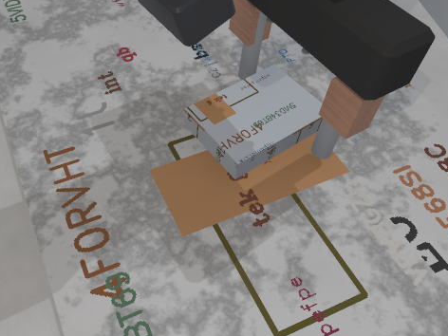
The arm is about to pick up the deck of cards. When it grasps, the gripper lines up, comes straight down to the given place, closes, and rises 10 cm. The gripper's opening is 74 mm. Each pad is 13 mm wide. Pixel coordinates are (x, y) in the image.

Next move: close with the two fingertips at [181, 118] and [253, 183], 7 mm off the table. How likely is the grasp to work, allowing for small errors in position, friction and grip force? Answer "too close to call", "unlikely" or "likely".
too close to call
